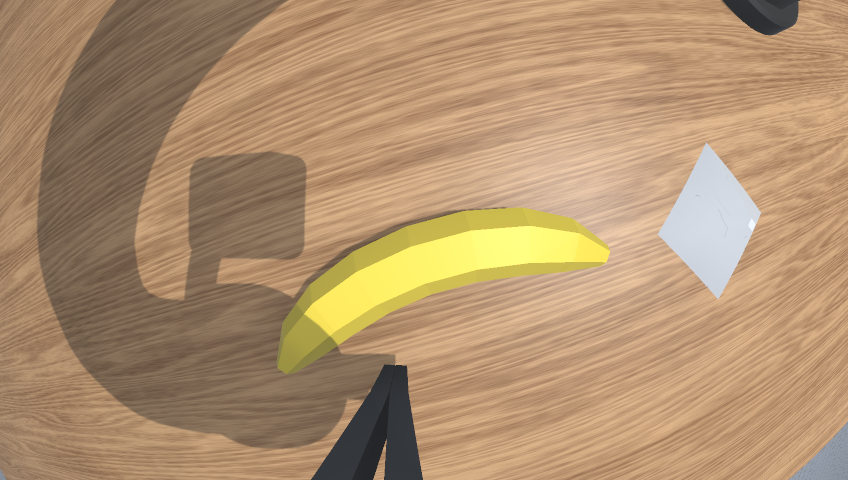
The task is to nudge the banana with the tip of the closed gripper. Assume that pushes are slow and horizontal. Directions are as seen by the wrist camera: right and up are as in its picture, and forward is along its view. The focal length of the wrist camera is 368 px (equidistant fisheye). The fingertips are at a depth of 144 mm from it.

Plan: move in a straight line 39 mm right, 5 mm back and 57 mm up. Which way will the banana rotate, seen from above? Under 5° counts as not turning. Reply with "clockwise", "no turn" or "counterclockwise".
counterclockwise
